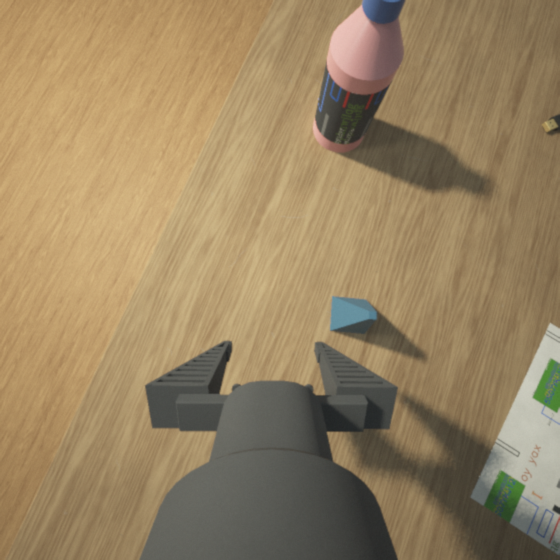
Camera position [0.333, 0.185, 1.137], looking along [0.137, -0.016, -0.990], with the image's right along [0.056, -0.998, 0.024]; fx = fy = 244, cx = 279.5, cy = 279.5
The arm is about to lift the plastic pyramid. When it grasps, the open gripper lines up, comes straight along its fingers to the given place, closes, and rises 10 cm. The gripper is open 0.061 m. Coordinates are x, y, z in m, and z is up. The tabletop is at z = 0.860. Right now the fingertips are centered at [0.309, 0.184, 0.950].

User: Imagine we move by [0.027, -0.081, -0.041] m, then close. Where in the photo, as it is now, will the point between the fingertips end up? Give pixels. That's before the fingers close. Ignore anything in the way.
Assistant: [361, 315]

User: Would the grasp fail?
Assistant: No
